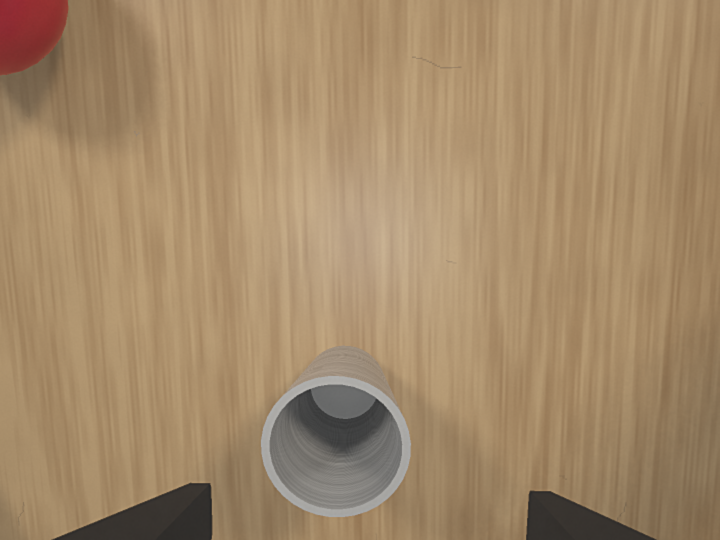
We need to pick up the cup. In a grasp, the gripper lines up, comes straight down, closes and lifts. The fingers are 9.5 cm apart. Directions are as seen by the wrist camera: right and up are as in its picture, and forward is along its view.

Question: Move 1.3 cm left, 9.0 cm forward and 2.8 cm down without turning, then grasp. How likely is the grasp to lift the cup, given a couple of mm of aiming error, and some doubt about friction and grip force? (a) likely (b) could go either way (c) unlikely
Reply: b

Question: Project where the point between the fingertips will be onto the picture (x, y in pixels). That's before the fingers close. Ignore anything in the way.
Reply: (336, 489)

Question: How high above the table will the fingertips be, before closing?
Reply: 5.3 cm

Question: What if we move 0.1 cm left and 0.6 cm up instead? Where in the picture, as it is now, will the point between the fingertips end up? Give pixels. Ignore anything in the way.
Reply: (364, 494)

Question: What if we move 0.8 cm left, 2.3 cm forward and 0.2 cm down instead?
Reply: (344, 489)

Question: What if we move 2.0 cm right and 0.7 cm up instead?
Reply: (436, 488)
